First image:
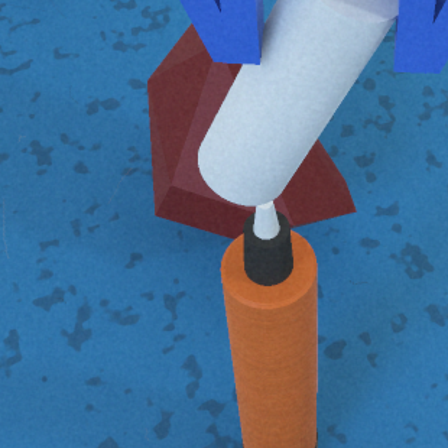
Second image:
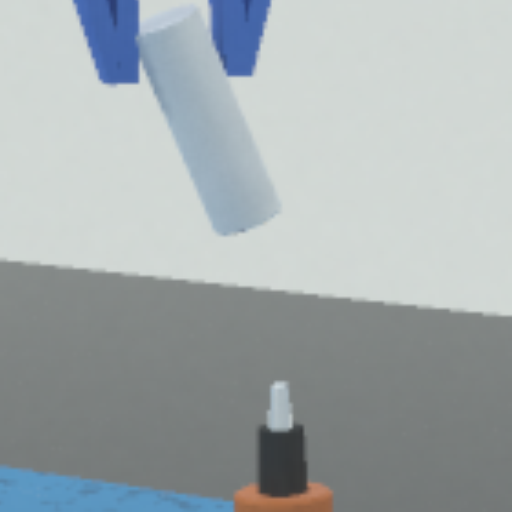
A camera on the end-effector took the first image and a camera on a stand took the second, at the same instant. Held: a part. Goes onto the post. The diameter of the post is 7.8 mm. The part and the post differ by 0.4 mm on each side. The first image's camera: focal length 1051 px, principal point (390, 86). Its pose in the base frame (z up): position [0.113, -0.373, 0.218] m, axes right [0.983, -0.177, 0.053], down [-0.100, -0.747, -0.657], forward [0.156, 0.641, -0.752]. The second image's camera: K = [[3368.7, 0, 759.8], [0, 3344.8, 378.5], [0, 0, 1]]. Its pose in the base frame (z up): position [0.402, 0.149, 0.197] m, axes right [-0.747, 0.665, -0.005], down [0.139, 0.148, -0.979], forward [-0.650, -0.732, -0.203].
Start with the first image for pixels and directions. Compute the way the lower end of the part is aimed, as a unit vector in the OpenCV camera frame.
[-0.42, 0.59, 0.69]
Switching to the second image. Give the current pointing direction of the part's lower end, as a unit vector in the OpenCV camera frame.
[0.32, 0.87, 0.37]
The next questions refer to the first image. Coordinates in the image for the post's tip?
(264, 202)
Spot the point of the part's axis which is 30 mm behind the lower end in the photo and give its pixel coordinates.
(336, 8)
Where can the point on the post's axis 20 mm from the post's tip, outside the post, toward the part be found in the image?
(259, 115)
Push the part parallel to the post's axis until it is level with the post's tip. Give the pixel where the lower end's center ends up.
(251, 272)
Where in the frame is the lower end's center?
(242, 166)
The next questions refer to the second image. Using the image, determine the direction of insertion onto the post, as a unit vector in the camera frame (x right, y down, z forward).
[0.01, 0.98, 0.20]
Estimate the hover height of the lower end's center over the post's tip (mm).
24.5 mm
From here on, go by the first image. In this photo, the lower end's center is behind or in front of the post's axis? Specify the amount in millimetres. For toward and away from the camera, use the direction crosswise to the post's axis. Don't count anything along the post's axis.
In front, 11.6 mm
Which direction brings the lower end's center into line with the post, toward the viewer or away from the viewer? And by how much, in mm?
Away, 11.6 mm
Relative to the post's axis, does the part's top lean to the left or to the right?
Right
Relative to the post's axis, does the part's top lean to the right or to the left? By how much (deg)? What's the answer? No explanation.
Right, 21°
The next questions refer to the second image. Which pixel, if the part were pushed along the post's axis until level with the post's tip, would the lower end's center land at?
(254, 371)
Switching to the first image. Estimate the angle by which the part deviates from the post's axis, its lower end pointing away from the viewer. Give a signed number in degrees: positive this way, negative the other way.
4
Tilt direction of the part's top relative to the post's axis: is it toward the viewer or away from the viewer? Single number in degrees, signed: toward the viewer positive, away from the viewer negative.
4
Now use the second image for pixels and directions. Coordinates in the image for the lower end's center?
(248, 219)
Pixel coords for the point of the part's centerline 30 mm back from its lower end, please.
(174, 47)
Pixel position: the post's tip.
(279, 384)
